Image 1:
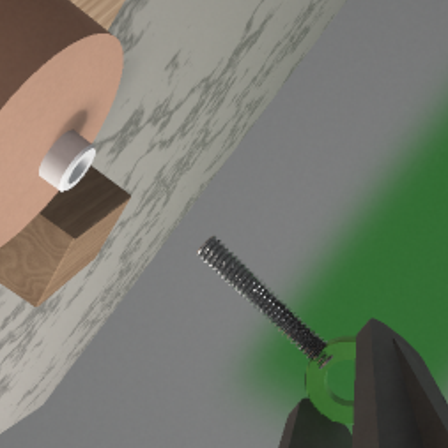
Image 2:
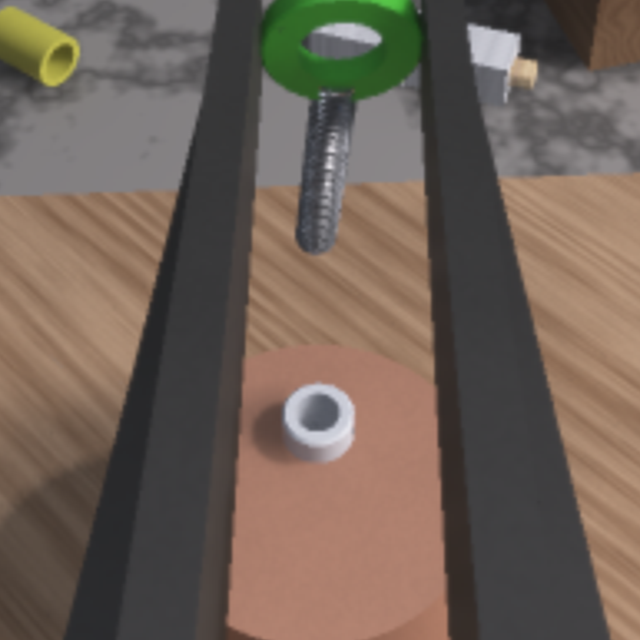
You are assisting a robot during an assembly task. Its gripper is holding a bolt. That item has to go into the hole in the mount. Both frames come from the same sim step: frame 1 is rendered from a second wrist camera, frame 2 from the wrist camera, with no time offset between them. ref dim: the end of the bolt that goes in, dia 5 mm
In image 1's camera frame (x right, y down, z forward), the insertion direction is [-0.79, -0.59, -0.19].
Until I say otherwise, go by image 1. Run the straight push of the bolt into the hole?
Not yet. Tilt the bolt's back end 7° up in the image and 7° farther from the camera, pivoting on its tip. Move the bolt 2.6 mm down in the image and 8.3 mm closer to the camera. Then guide it straight in.
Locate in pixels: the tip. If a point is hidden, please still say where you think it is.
(205, 244)
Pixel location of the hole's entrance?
(79, 169)
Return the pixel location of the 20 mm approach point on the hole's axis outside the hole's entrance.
(184, 247)
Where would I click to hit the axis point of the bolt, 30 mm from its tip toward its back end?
(328, 360)
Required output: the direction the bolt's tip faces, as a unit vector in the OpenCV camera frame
[-0.72, -0.69, -0.08]
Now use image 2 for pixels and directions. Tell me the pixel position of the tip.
(315, 238)
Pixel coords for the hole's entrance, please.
(317, 412)
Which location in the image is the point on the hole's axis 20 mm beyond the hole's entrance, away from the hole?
(316, 308)
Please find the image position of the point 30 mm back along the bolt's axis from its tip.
(336, 76)
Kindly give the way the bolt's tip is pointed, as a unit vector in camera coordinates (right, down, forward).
[-0.09, 0.68, 0.73]
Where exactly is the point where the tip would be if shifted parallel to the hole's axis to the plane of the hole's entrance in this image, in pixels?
(316, 353)
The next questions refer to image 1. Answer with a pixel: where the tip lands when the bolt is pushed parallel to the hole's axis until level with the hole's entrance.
(99, 165)
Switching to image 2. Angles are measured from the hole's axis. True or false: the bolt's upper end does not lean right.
false
